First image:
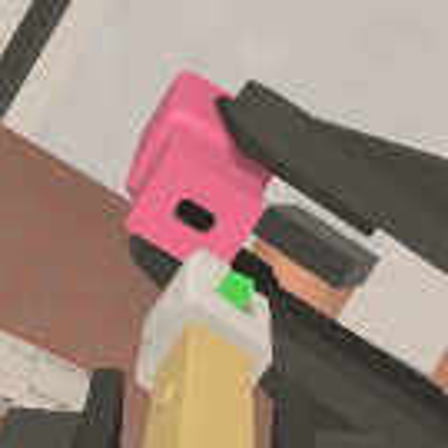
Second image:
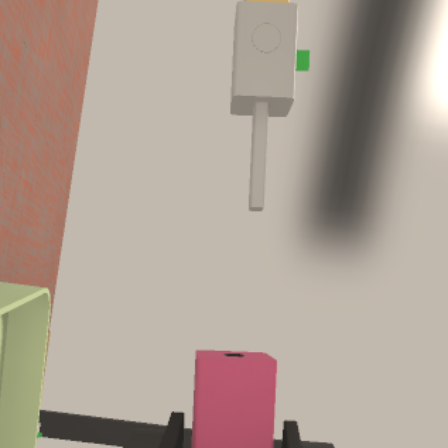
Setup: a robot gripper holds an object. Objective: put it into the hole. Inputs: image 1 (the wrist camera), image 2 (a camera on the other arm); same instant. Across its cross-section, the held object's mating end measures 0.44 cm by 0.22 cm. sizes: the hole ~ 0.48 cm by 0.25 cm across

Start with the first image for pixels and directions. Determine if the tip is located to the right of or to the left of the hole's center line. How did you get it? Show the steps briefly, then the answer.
Tip at (210, 264), hole at (194, 216)
Gap along the axis ≈ 22.3 mm
Pushed straight in, it lands at (214, 207)
Its miss has a component of 19.1 px to the right
Scale that way ≈ 8.13 px/mm
Offset = 19.1 / 8.13 = 2.3 mm
So: right
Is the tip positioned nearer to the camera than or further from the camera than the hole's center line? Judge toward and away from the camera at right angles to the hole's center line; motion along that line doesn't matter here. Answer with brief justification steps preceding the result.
The first image: tip at (210, 264), hole at (194, 216)
The second image: tip at (256, 209), hole at (233, 355)
Let g be the gap along the axis, d the offset away from the first image's camera, and s the offset to the right in the first image
s ≈ 2.3 mm
In the first image it looks 4.9 mm out along the axis: 0.28 g + 0.96 d - 0.02 s = 4.9
In the second image it looks 22.1 mm out along the axis: 1.0 g - 0.05 d - 0.08 s = 22.1
Solving: g = 22.2 mm, d = -1.3 mm
So: nearer
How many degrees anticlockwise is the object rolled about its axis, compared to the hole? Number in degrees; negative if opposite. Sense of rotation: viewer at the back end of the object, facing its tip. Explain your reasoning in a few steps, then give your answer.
Across its tip, its midline runs from (193, 253) to (227, 275)
Matched to the hole, that would run from (193, 253) to (228, 274)
So it's rolled about 2° clockwise
So: -2
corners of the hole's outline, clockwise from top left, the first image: (183, 198), (216, 217), (206, 234), (173, 214)
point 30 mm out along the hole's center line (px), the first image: (185, 297)
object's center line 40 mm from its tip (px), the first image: (199, 418)
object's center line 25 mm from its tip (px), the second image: (263, 43)
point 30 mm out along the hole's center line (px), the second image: (242, 160)
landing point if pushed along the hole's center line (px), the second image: (249, 356)
